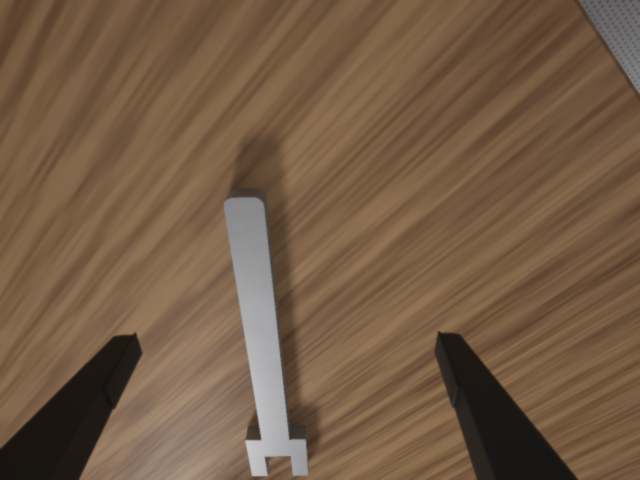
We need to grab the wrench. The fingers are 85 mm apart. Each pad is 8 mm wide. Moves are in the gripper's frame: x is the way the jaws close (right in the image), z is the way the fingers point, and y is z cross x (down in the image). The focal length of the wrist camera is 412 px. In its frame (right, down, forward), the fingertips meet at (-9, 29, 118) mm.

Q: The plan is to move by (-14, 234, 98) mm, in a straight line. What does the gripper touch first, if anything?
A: The table
